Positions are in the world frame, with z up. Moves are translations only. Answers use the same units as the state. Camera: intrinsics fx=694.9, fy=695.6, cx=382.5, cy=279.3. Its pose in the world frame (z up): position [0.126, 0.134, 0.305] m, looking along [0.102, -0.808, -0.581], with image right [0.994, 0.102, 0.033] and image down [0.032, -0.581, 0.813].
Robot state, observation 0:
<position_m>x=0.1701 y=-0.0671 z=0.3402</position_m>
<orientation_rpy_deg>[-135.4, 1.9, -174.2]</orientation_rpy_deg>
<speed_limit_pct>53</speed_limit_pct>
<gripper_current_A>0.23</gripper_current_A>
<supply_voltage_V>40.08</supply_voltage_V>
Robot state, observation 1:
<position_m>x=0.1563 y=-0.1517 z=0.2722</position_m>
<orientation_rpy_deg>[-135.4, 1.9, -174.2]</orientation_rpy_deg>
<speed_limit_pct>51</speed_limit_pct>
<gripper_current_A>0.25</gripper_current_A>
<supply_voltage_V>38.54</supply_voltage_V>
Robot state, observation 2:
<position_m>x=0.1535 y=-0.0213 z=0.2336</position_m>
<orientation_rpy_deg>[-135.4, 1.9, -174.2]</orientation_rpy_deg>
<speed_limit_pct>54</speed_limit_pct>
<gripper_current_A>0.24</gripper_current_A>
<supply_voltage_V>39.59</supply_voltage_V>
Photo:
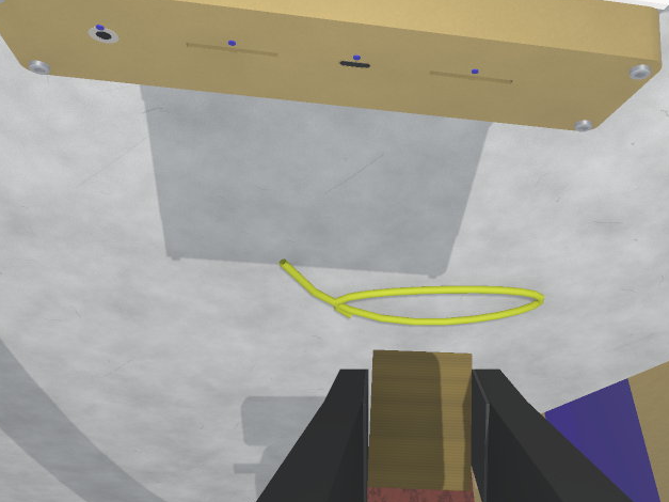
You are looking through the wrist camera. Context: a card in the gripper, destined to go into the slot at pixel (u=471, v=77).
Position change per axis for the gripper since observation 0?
x=-0.0166 y=0.0458 z=-0.1066
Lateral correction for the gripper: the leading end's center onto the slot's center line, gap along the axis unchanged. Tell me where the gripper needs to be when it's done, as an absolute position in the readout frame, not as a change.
x=0.1676 y=-0.0318 z=0.2294
